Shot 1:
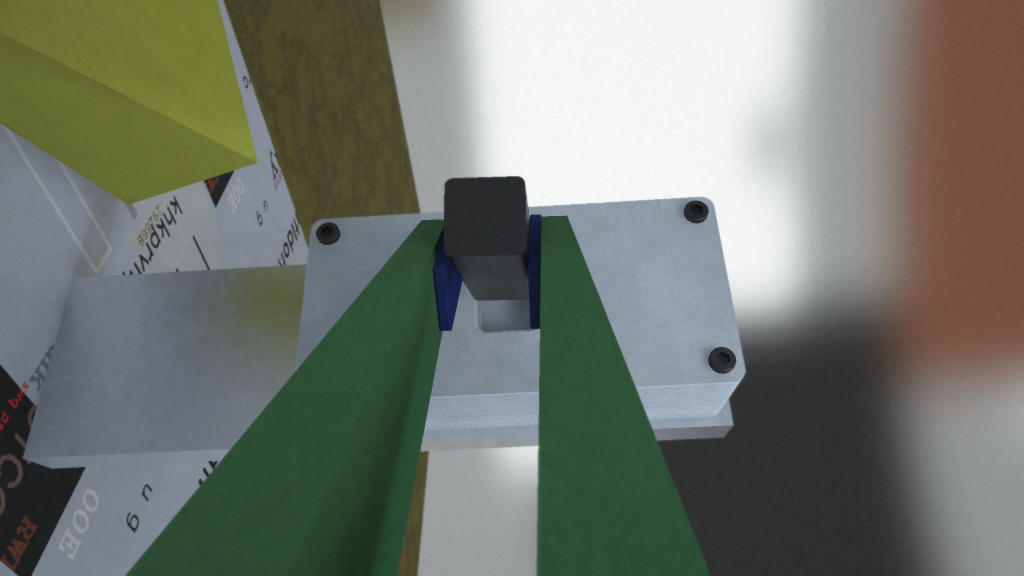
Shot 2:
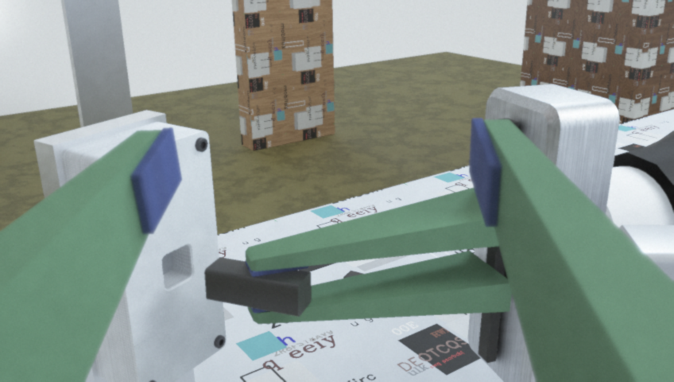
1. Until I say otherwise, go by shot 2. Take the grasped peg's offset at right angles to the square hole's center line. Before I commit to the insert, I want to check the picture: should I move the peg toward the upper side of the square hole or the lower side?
Move it toward the lower side in the picture.

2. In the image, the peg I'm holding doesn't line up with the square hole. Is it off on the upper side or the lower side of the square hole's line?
upper

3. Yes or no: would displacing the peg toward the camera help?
Yes

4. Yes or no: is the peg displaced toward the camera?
No

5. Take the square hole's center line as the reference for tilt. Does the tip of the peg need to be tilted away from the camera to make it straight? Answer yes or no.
yes

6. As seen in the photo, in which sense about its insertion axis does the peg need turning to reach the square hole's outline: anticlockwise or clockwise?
anticlockwise

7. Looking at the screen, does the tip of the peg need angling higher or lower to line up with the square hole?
Higher

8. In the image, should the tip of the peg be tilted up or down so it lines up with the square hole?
up
